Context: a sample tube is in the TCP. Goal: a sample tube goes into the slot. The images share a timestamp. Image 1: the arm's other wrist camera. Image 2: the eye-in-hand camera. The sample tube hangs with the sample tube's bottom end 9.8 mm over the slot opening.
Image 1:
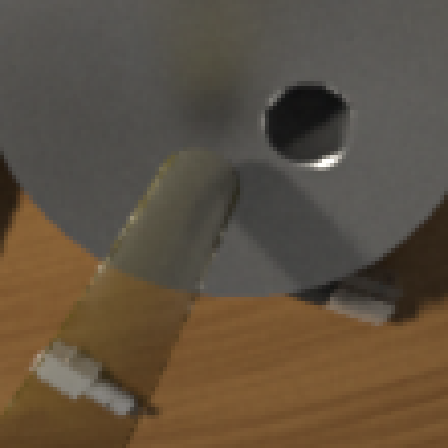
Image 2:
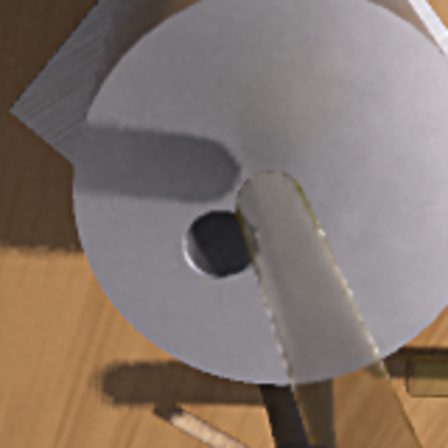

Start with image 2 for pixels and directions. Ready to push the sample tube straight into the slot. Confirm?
Not yet. Swing the sample tube's rear end 6.5° left, pivoting on its tip. Shift the sample tube 9.1 mm left and 12.5 mm away from the camera. Then push it straight in.
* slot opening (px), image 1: [309, 126]
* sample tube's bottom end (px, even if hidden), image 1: [200, 182]
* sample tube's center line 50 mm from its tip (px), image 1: [77, 410]
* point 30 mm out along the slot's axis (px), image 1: [298, 248]
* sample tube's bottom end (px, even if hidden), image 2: [269, 203]
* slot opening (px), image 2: [221, 246]
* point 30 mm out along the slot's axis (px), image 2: [226, 337]
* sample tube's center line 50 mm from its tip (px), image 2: [339, 382]
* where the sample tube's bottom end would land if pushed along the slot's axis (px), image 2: [266, 178]
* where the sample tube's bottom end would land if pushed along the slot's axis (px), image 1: [209, 147]
